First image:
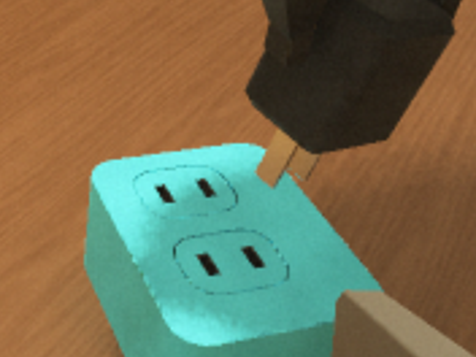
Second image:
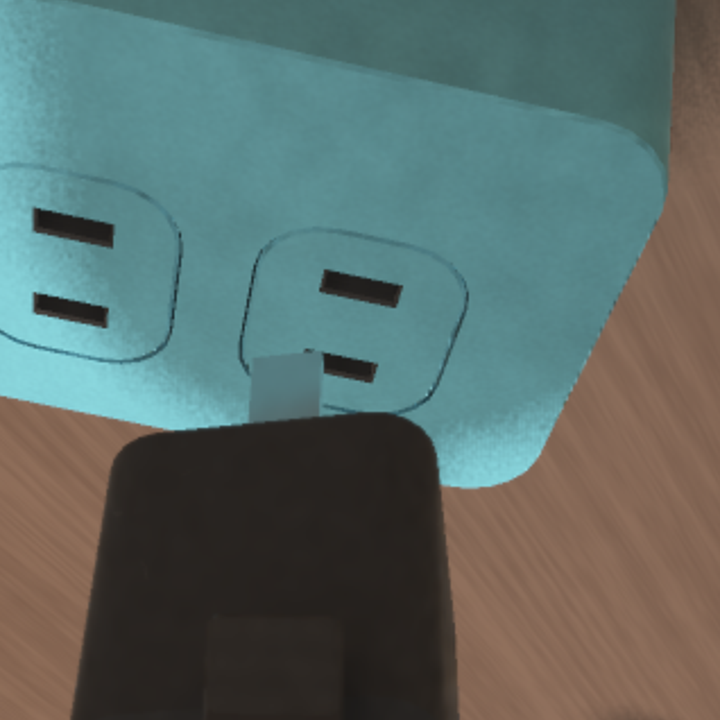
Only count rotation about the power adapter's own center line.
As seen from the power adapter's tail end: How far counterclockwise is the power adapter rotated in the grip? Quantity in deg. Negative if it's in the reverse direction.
+10.3
